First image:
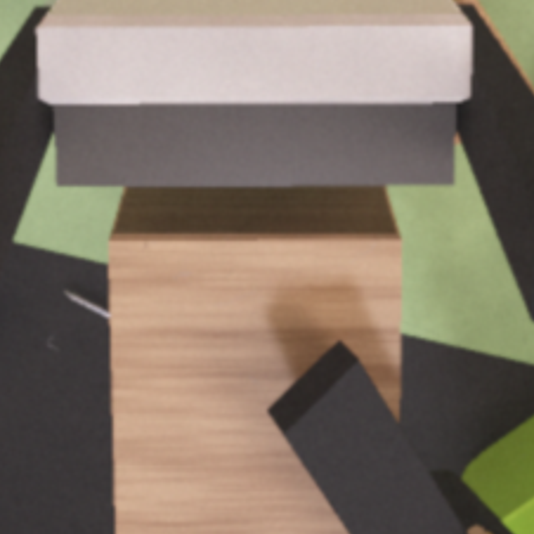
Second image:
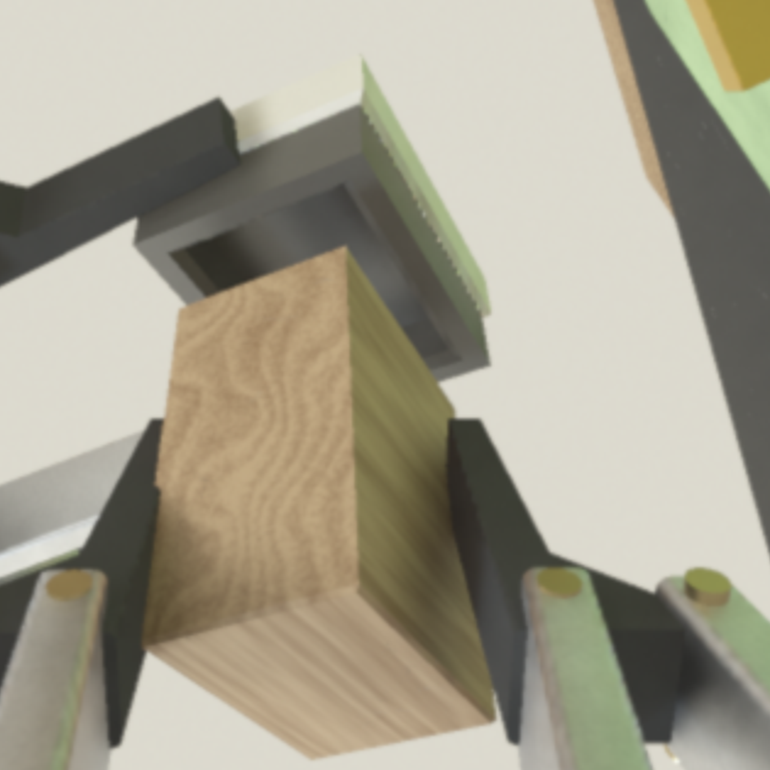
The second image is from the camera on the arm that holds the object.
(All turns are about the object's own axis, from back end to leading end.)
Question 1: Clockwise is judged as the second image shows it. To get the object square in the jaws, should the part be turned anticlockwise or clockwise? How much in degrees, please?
27.4° clockwise
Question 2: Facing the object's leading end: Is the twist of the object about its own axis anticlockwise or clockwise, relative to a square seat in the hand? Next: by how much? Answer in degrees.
27.4° clockwise
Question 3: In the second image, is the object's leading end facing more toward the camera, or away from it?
away
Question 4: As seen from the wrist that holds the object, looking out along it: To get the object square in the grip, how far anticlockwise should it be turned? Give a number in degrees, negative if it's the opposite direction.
-27.4
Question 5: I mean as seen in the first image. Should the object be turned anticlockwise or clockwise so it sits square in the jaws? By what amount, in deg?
27.4° anticlockwise
